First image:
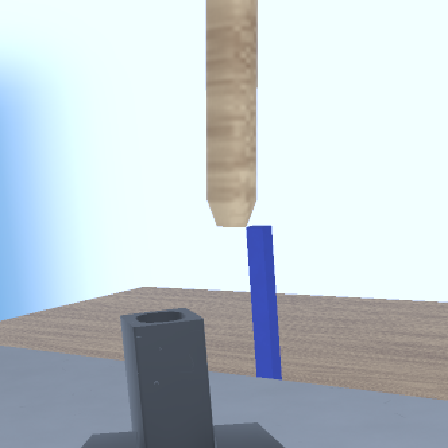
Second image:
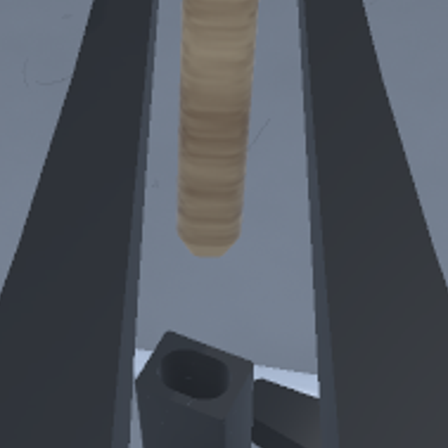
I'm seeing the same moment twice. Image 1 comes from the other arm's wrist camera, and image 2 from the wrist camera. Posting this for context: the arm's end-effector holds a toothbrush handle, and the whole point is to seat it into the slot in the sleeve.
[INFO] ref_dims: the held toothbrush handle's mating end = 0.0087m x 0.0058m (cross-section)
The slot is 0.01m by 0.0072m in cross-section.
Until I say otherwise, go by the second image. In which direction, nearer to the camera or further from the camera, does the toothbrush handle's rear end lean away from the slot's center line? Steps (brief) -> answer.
If it were straight, the toothbrush handle would be seen about 36° from end-on
It's seen about 40° from end-on
Its rear end leans 40 - 36 = 4° further from the camera, so its leading end points nearer to the camera
Final answer: Further
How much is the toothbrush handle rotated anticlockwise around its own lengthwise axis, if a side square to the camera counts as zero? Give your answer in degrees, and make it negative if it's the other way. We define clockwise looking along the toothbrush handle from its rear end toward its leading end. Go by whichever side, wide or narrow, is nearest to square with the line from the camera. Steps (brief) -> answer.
Across its leading end, its midline runs from [188, 247] to [227, 248]
Square to the camera, that would run from [188, 246] to [227, 248]
So it's rolled about 1° anticlockwise
Final answer: 1
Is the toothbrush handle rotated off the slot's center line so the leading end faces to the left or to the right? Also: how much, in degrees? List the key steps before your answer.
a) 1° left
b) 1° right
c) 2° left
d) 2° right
Leading end at [207, 247]
30 mm back along its center line: [215, 90]
If it were straight, that would be at [205, 102]
The difference has a component of 10.7 px to the right
At about 8.42 px/mm, that's 10.7 / 8.42 = 1.3 mm
Its rear end leans asin(1.3 / 30) = 2° that way, so its leading end points to the left
Final answer: c
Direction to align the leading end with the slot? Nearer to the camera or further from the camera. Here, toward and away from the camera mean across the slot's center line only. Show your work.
The second image: leading end at [207, 247], slot at [194, 374]
The first image: leading end at [231, 226], slot at [160, 317]
Let g be the gap along the axis, d the offset away from the second image's camera, and s the offset to the right in the second image
s ≈ 2.3 mm
In the second image it looks 17.7 mm out along the axis: 0.5 g + 0.87 d - 0.01 s = 17.7
In the first image it looks 12.9 mm out along the axis: 0.99 g + 0.09 d - 0.12 s = 12.9
Solving: g = 12.1 mm, d = 13.4 mm
Final answer: Nearer
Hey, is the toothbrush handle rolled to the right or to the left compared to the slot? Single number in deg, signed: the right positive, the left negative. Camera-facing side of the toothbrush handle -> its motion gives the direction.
24
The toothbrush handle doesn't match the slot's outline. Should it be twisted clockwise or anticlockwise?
clockwise
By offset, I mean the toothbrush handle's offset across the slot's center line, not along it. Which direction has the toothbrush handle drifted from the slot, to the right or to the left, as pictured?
It has drifted to the right.
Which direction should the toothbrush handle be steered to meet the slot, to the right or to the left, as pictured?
It should be steered to the left.
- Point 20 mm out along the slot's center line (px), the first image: [147, 181]
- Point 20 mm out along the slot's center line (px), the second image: [191, 296]
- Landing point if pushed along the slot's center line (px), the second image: [208, 295]
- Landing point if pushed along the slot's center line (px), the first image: [237, 303]
